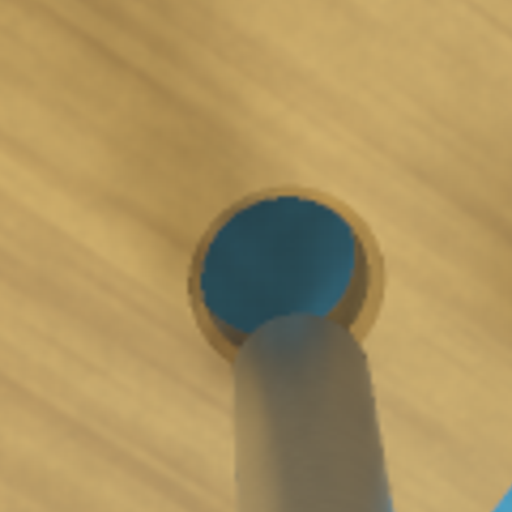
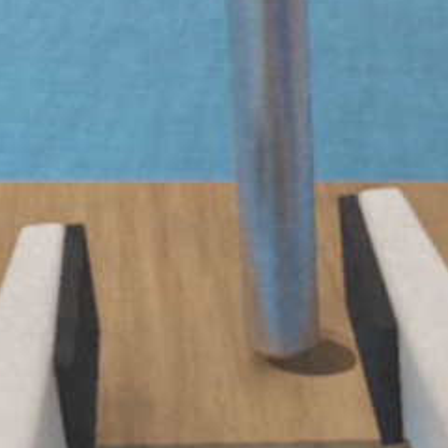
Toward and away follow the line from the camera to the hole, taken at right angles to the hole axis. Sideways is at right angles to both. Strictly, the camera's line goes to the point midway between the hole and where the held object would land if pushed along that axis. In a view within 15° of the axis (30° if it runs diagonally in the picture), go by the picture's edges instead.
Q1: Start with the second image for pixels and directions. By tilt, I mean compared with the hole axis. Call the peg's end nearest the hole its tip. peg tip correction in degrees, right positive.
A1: -5
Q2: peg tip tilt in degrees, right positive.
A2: 5
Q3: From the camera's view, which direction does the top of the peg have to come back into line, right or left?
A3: Right
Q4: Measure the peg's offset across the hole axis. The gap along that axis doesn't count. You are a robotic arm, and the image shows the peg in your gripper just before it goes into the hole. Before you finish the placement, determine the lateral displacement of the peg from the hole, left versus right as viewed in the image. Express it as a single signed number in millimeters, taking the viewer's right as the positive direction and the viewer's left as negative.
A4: -3 mm
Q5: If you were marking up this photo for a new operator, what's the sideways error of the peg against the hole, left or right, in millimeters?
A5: Left, 3 mm
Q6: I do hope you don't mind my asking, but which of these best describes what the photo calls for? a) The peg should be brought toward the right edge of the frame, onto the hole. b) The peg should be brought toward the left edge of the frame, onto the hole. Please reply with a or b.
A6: a
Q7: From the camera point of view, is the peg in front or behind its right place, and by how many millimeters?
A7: In front, 4 mm
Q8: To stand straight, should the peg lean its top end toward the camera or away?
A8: toward
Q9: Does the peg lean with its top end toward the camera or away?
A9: away
